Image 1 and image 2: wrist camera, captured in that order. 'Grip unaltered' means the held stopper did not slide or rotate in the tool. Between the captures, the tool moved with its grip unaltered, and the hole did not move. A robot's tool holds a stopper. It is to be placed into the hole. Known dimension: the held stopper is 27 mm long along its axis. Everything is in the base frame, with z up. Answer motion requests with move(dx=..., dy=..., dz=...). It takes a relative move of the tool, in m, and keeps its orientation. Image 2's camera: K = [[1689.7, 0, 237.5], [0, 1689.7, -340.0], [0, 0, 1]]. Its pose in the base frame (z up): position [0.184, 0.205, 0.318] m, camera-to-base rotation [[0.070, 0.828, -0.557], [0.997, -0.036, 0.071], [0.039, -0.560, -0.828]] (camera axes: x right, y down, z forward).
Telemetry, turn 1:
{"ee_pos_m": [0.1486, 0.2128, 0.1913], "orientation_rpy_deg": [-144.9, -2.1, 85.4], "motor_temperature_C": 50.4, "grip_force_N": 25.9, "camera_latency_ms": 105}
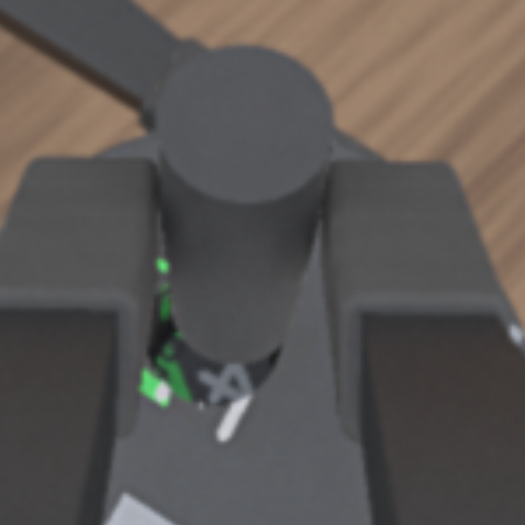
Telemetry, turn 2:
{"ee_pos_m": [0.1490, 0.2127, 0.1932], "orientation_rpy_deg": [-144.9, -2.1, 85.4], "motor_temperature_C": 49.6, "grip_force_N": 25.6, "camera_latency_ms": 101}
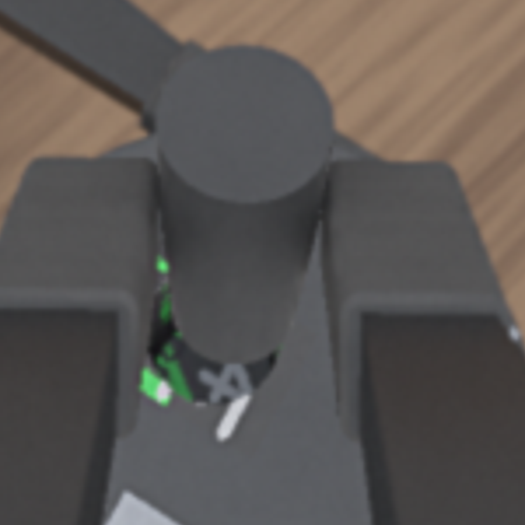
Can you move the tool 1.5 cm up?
move(dx=0.0000, dy=0.0000, dz=0.0150)
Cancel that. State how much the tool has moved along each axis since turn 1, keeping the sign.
[0.0004, -0.0001, 0.0019]
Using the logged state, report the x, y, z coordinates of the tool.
[0.1490, 0.2127, 0.1932]
